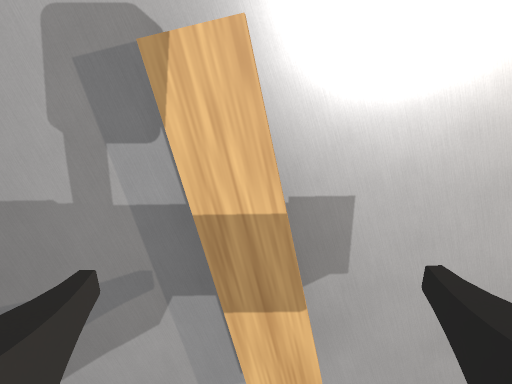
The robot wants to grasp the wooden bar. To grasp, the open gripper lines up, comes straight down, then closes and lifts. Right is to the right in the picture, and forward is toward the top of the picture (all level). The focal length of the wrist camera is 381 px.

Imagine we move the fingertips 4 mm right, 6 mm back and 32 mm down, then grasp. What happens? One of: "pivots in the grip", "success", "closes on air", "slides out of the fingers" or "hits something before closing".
closes on air
